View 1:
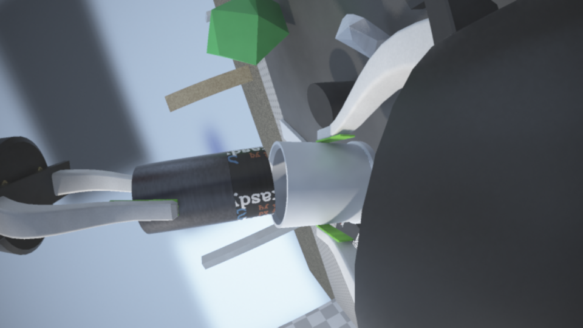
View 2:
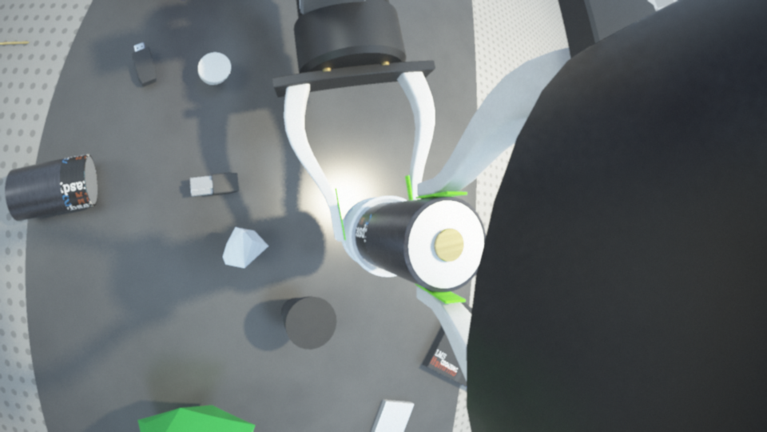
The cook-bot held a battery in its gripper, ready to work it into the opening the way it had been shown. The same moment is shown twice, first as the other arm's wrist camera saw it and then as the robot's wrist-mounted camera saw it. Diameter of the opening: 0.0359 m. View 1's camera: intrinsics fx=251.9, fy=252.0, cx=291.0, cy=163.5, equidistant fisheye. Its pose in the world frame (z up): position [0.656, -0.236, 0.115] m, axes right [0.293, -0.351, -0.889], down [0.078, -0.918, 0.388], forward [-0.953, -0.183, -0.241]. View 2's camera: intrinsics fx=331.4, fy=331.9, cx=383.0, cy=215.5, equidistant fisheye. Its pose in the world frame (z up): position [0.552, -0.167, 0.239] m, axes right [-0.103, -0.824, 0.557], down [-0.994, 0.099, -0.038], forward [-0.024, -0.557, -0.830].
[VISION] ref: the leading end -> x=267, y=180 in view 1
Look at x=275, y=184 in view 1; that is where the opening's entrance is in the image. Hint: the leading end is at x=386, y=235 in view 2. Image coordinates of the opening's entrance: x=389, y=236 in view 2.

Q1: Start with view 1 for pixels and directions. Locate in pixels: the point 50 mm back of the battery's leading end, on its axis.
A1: x=164, y=196
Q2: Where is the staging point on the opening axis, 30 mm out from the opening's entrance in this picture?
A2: x=214, y=185
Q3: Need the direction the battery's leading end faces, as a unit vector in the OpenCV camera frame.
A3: [0.95, -0.15, 0.27]
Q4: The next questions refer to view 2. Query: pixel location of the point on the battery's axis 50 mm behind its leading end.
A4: x=433, y=242
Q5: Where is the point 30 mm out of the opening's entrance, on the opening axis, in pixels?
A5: x=403, y=241
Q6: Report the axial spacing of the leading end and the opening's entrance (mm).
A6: 4.6 mm
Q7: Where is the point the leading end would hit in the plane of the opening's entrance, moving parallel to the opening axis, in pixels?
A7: x=384, y=235
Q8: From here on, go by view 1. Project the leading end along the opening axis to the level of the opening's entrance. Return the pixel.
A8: x=276, y=180
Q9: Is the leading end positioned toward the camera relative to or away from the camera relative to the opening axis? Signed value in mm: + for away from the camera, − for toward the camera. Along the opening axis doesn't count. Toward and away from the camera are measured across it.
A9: -1.4
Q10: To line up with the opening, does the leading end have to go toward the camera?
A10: no
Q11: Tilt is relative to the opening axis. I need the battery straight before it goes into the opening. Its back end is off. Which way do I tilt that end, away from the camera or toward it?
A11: Toward the camera.
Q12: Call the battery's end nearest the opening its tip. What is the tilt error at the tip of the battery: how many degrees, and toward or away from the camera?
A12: 2° toward the camera
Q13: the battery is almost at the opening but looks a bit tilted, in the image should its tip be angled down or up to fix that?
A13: its tip should be angled down.
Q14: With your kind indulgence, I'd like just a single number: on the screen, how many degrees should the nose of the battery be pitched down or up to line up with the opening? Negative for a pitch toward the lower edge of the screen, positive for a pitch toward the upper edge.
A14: -8°
